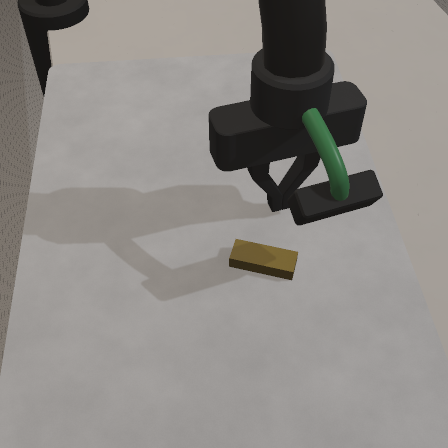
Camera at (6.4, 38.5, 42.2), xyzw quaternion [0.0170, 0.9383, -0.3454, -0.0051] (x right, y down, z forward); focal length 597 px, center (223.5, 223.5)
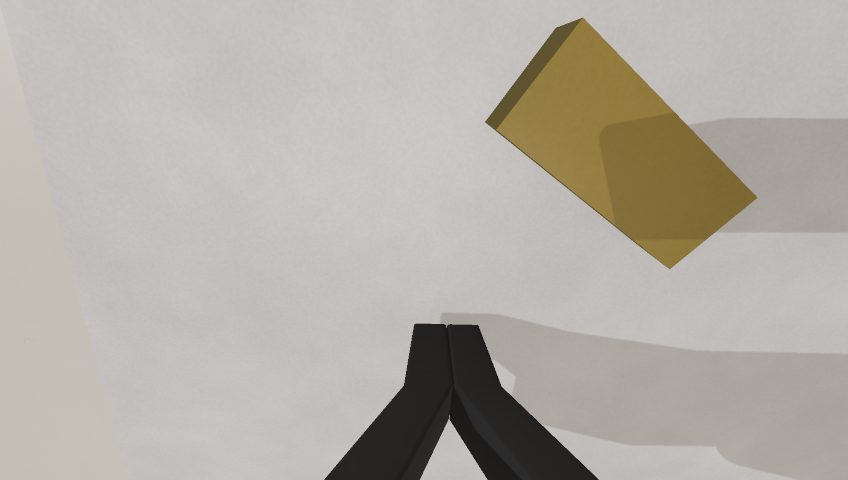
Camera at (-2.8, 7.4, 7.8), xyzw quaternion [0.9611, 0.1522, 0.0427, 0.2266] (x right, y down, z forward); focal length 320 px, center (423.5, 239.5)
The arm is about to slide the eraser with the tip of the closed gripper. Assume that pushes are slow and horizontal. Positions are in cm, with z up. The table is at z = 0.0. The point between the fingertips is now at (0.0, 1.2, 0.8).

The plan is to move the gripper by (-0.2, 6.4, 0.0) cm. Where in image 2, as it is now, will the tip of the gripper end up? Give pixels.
(541, 118)

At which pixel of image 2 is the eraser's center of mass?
(617, 158)

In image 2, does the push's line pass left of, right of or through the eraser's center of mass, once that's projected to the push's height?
Left of it

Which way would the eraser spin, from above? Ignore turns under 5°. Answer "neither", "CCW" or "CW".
CW
